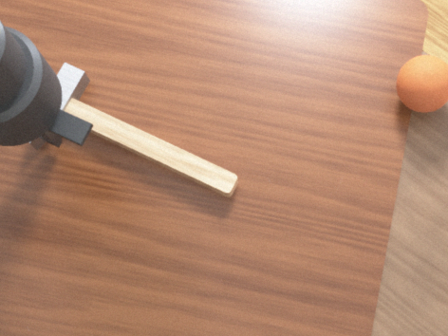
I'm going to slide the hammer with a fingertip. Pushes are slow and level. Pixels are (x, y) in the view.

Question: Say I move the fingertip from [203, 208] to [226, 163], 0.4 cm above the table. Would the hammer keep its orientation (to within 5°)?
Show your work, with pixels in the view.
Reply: In the view, it goes mostly up.
The center of mass is at [71, 106].
The push's line passes right of the center of mass.
Pushing up, right of the center of mass, turns it counterclockwise.
Answer: No
